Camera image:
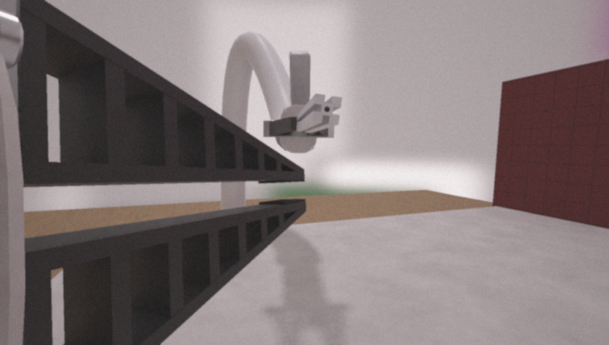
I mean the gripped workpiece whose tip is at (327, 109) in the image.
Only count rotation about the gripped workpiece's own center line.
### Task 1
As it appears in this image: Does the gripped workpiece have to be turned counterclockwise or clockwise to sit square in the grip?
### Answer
counterclockwise

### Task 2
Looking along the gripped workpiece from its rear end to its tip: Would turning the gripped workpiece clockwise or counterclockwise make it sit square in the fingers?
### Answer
clockwise
